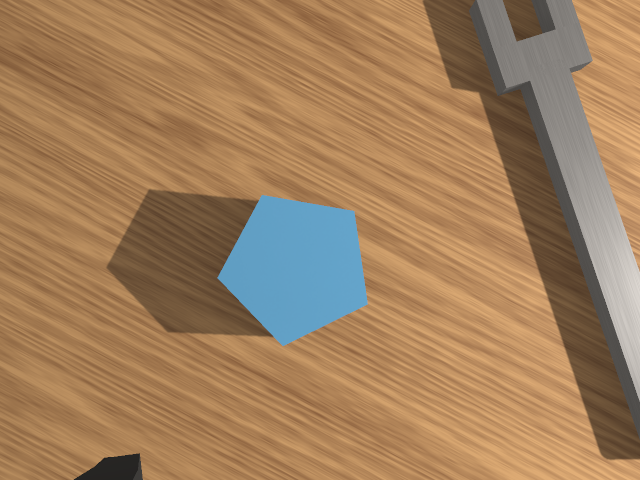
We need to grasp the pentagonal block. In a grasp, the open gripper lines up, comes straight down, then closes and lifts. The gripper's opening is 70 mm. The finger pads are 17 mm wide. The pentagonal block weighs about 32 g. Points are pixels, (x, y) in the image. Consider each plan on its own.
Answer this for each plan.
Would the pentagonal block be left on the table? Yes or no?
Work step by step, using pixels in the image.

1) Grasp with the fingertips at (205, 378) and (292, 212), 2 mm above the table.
Way in: a finger hits the pentagonal block at (284, 198).
Answer: Yes

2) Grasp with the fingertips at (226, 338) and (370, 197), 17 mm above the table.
Way in: clear.
The fingers overlap it by 3 mm from their tips.
Width at the pads: 48 mm
Once gripped, the pads press on it head-on.
Weight: about 32 g
Center of mass: (298, 266), 1 mm horizontally from the middle of where it's gripped
The pads can hold that.
Answer: No

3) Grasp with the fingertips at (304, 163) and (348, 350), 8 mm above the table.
Way in: clear.
The fingers overlap it by 12 mm from their tips.
Width at the pads: 44 mm
Once gripped, the pads press on it about 20° from head-on.
Weight: about 32 g
Center of mass: (298, 266), 10 mm horizontally from the middle of where it's gripped
The pads can hold that.
Answer: No
